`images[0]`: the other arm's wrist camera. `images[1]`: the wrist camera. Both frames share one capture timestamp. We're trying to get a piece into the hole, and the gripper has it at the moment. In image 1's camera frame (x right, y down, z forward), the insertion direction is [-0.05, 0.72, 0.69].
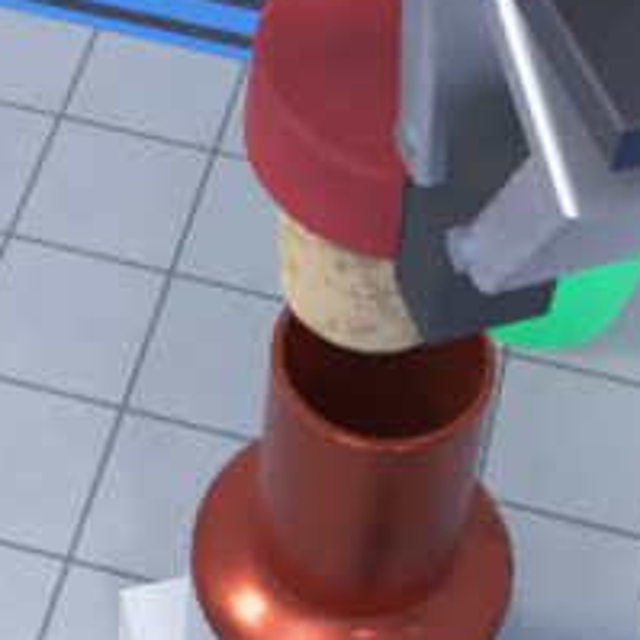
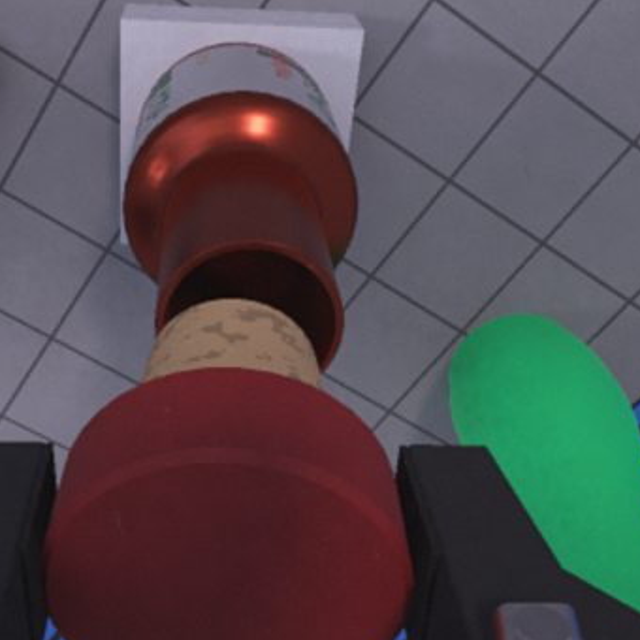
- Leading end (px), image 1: (369, 275)
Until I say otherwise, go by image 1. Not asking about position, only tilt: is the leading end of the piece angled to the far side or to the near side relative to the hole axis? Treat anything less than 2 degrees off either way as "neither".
neither
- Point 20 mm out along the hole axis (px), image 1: (398, 262)
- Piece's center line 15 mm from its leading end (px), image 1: (385, 203)
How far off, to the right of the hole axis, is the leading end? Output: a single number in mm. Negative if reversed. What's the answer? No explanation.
-3.5
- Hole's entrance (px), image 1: (383, 353)
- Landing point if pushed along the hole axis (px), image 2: (228, 297)
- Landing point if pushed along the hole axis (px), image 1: (353, 382)
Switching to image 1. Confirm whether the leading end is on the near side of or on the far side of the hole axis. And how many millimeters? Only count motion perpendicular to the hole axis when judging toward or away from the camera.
Near side, 5.8 mm
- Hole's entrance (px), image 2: (249, 328)
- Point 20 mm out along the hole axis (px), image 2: (254, 393)
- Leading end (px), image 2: (232, 372)
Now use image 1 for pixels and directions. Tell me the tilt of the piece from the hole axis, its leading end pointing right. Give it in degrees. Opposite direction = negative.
-3
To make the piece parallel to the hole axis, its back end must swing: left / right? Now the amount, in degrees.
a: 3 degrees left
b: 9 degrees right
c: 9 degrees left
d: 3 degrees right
a
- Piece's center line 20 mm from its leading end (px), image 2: (228, 461)
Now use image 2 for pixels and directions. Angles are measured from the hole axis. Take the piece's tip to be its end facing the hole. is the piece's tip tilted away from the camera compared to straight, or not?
no
